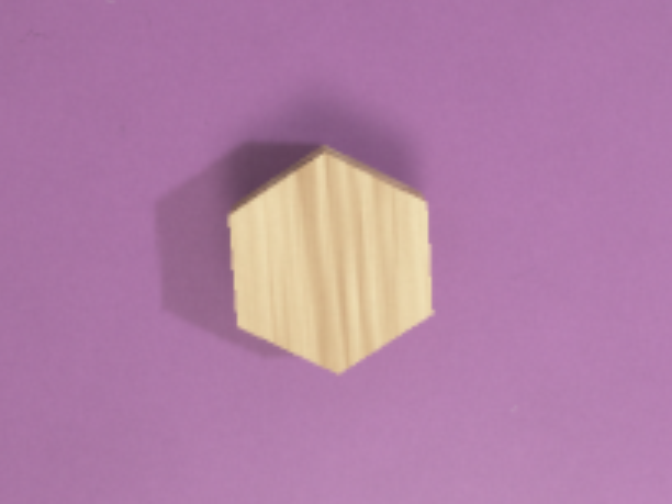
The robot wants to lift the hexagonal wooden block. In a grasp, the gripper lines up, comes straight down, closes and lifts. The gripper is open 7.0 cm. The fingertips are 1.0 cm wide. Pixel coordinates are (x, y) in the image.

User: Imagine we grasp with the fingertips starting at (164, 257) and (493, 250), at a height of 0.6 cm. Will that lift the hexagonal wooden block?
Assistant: Yes
